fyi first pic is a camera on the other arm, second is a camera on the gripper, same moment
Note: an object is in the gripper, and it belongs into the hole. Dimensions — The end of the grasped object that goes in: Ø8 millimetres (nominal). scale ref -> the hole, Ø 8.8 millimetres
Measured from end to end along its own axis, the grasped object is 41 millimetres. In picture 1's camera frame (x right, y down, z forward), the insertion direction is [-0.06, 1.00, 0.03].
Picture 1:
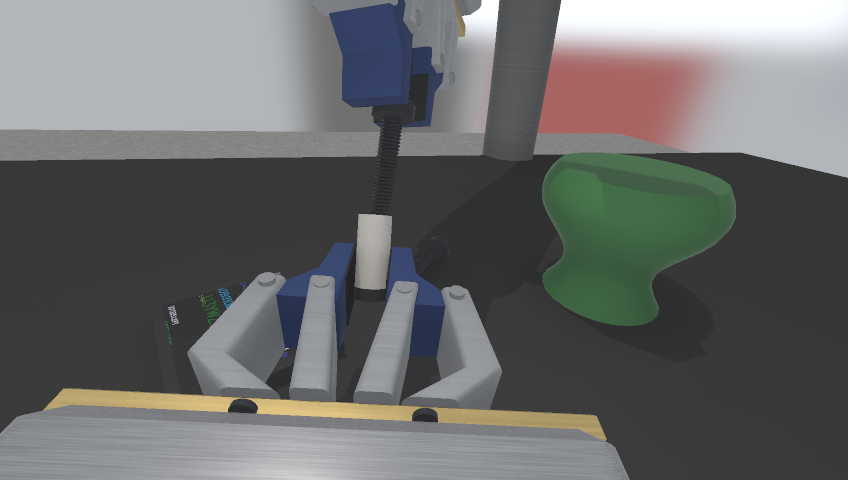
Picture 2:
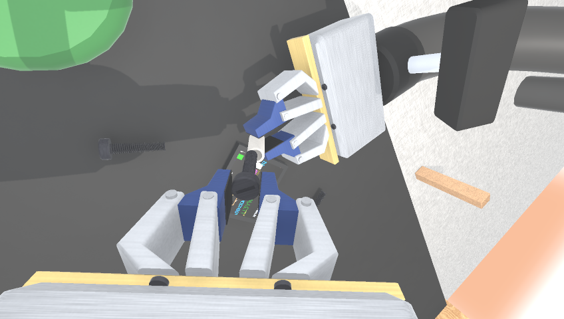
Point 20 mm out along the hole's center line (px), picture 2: (254, 172)
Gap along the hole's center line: 0.4 mm
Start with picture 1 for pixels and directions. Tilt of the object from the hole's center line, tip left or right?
Left
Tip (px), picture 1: (380, 214)
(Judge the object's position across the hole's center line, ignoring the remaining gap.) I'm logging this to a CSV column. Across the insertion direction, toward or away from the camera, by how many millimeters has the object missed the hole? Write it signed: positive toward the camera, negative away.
-2.2
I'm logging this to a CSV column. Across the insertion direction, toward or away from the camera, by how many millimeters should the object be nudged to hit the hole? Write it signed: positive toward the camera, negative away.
2.2
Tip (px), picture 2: (251, 155)
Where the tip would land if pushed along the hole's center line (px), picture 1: (379, 215)
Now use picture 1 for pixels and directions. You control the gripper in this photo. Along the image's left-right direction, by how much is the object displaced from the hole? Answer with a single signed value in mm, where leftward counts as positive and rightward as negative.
-1.6 mm
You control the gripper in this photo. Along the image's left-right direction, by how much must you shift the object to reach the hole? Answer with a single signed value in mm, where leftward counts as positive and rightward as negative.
+1.6 mm
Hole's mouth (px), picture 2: (255, 155)
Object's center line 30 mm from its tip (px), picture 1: (390, 131)
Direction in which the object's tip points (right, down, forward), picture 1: [-0.13, 0.99, 0.03]
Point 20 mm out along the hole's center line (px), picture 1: (378, 158)
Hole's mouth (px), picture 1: (375, 215)
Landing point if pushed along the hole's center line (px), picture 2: (251, 154)
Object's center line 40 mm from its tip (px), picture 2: (245, 189)
